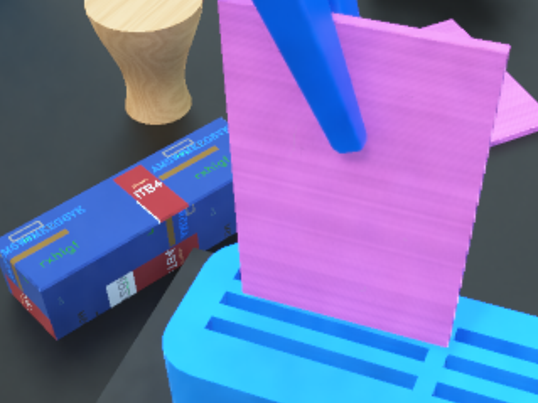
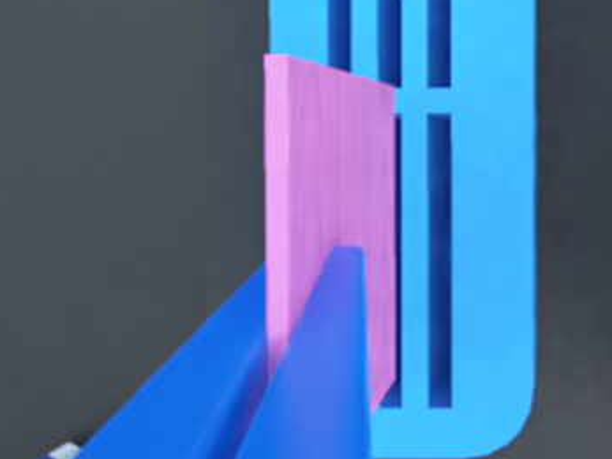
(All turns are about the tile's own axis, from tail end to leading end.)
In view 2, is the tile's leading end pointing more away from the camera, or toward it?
away

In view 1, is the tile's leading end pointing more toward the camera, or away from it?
away

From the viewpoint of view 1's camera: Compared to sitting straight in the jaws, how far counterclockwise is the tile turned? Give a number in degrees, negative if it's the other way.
0.0

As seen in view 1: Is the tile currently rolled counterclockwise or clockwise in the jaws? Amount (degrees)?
0.0 deg
